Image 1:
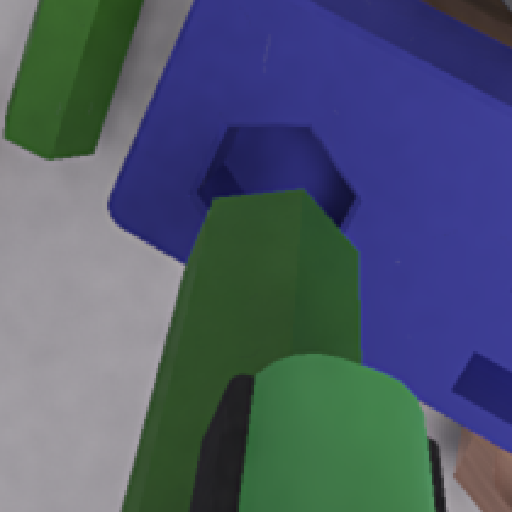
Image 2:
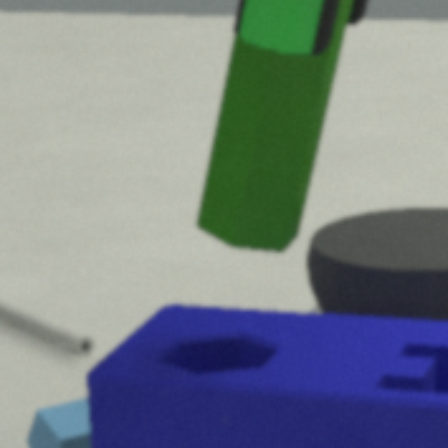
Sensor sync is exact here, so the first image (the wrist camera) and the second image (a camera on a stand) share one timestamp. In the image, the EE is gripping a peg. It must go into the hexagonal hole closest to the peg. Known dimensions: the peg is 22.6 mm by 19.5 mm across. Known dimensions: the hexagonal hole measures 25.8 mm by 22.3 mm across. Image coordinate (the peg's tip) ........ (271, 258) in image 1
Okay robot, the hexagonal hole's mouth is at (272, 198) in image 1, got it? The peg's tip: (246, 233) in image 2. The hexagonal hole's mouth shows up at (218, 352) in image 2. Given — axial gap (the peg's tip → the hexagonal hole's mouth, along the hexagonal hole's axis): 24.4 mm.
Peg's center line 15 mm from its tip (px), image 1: (261, 335)
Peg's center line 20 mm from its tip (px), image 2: (266, 142)
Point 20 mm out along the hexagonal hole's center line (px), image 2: (214, 261)
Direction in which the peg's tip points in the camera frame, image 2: [-0.18, 0.87, 0.46]
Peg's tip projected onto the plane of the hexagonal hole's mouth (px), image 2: (250, 344)
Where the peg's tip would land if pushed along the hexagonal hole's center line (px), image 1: (318, 180)
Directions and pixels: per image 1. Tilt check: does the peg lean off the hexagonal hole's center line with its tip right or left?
Left
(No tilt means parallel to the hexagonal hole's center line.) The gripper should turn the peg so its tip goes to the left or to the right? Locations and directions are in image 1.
So the tip goes to the right.
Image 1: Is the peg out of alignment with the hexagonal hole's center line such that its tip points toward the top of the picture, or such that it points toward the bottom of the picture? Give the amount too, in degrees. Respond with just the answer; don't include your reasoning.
Up, 5.7 degrees
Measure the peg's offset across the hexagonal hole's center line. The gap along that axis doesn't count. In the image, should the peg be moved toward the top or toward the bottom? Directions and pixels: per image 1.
Bottom
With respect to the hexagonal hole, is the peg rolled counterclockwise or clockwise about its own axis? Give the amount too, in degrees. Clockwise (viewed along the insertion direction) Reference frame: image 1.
Counterclockwise, 2.1 degrees
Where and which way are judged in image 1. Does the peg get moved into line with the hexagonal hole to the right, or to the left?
left
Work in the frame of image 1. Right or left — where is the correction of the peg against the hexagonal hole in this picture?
Left
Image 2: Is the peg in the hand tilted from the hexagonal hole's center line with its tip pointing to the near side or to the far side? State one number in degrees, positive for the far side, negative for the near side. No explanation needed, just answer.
4.6
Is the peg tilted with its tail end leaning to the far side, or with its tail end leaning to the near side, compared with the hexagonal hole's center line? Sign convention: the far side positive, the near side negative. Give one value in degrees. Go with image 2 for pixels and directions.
-4.6
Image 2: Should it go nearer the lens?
Yes
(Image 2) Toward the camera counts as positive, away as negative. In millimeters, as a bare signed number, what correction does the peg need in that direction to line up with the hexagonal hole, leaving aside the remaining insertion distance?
4.4
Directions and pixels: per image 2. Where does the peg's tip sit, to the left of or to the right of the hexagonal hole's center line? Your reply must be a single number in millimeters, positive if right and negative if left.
6.8
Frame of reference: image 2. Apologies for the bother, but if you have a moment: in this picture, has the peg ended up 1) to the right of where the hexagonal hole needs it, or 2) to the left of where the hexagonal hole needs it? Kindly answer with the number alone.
1
